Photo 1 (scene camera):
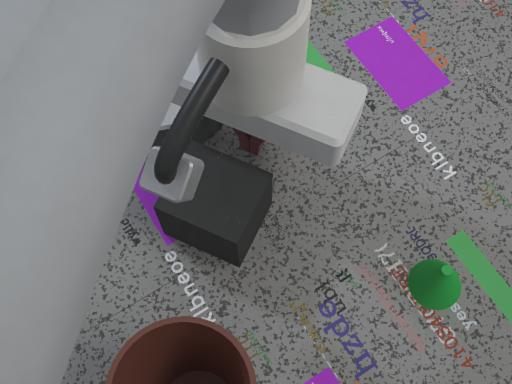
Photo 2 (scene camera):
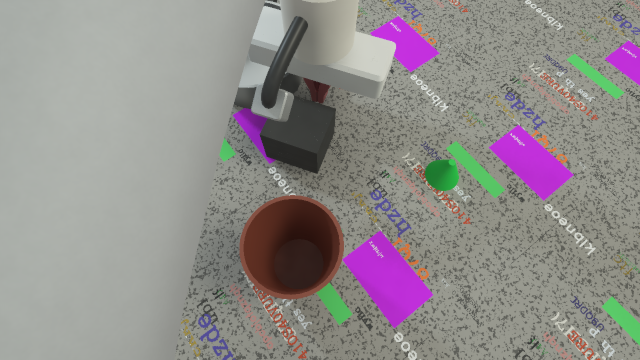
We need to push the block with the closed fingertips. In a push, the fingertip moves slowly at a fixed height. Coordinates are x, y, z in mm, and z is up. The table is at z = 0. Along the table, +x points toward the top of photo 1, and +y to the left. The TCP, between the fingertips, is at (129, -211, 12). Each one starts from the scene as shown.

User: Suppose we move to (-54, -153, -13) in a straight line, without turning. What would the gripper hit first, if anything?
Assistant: The block

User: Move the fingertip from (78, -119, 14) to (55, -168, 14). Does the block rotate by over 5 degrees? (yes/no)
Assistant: yes

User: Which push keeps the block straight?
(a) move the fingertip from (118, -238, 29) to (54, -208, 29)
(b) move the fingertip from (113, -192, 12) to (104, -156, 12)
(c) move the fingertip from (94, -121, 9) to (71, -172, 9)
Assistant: (c)

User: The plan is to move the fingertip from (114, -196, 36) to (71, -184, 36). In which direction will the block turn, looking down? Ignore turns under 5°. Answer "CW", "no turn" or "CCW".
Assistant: no turn

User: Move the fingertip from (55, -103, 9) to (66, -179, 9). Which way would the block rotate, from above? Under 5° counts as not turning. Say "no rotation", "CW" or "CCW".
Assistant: CCW
